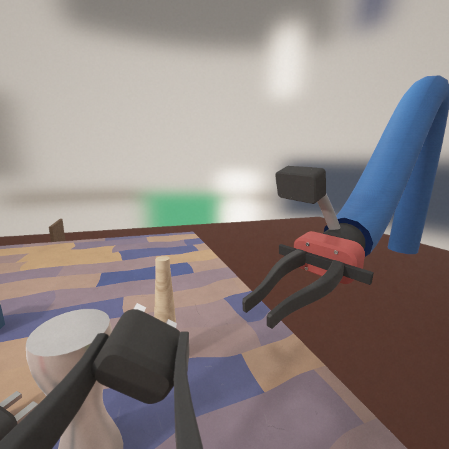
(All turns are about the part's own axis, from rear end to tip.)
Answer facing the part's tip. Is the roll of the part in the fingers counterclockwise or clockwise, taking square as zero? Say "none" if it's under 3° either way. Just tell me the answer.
counterclockwise

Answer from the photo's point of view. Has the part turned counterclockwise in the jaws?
no

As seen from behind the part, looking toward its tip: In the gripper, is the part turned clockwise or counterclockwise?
clockwise

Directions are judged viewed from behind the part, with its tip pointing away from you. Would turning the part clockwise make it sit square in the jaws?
no
